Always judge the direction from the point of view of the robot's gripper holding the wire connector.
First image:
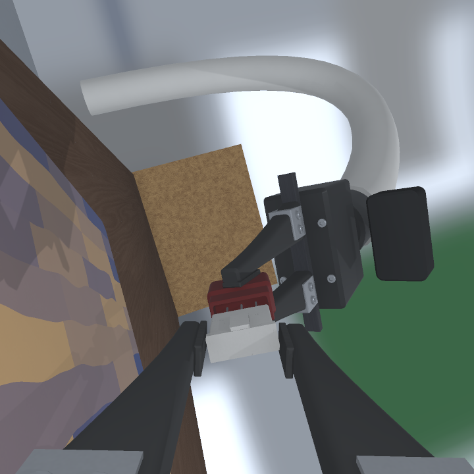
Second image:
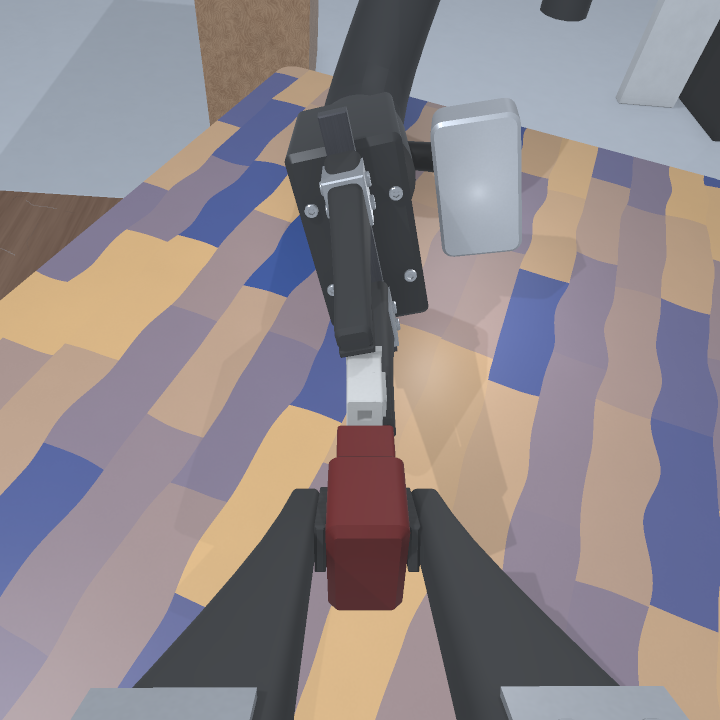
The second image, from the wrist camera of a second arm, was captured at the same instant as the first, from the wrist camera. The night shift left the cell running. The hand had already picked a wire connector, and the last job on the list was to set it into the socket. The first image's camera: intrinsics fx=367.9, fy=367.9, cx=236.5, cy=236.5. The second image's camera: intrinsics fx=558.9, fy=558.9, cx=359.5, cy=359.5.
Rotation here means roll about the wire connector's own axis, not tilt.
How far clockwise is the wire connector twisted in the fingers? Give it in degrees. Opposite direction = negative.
-13
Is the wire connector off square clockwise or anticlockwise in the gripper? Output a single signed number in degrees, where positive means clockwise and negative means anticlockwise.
-13
